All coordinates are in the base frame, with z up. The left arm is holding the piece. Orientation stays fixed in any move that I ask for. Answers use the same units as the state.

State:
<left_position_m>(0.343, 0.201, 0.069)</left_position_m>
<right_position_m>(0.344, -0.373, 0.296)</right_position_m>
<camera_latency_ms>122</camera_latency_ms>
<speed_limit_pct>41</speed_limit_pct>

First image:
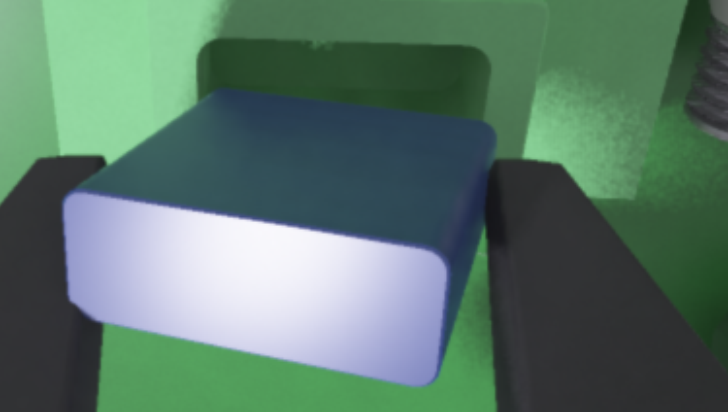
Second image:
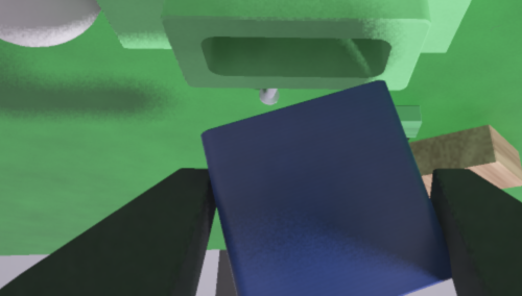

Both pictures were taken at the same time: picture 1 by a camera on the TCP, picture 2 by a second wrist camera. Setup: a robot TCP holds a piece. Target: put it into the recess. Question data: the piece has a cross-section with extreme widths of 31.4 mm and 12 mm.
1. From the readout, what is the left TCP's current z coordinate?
0.069 m
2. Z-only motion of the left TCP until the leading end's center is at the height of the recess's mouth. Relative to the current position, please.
(0.000, 0.000, -0.011)
